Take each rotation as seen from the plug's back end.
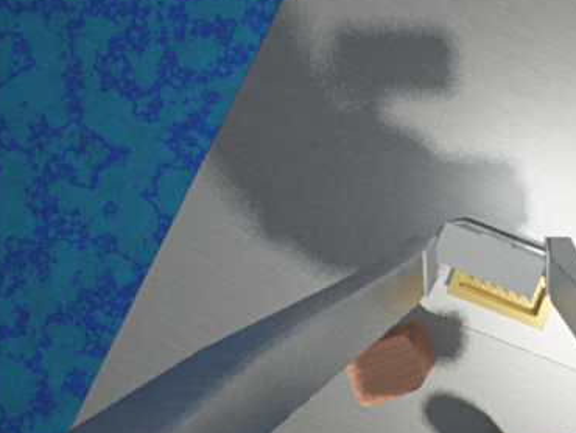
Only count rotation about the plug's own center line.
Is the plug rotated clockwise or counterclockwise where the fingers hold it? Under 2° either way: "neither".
clockwise
